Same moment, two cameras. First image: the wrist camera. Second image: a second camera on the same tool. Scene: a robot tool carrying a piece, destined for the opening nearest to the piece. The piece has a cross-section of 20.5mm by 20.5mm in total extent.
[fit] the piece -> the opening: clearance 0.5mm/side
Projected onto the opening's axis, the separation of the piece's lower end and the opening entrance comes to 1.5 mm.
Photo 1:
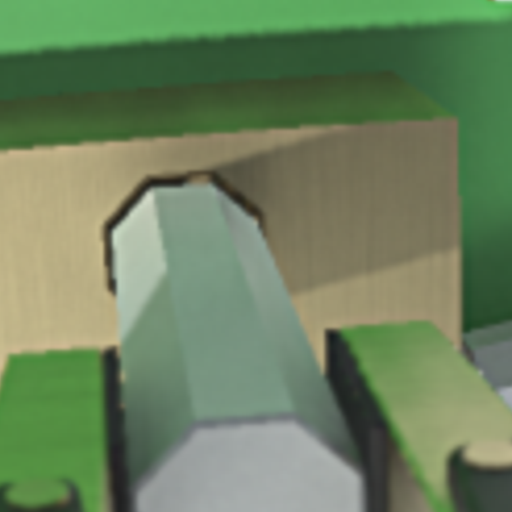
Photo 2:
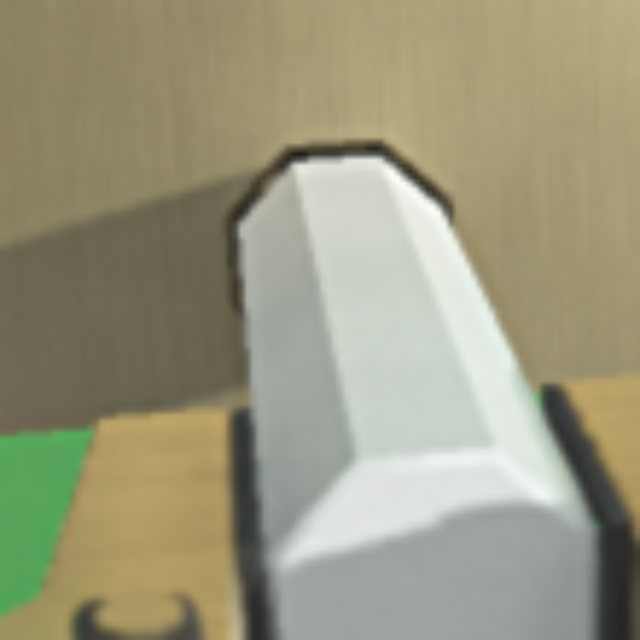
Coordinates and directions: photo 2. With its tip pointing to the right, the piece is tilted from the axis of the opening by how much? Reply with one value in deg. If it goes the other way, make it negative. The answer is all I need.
0
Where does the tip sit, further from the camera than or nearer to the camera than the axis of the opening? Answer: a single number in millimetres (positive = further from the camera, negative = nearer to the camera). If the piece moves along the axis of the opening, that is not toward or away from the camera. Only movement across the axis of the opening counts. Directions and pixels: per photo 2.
-0.1
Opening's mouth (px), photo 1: [185, 251]
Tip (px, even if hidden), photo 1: [186, 254]
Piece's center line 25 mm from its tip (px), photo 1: [199, 309]
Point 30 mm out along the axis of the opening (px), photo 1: [201, 316]
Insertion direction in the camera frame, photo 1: [-0.01, -0.36, 0.93]
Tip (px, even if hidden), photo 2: [342, 255]
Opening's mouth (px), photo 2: [341, 252]
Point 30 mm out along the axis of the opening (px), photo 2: [363, 340]
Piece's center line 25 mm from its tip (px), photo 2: [361, 326]
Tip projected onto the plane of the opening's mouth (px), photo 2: [341, 252]
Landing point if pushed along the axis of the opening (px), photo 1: [185, 252]
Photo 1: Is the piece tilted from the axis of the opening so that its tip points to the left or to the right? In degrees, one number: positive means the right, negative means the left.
0
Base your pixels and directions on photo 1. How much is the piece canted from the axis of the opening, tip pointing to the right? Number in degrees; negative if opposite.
0
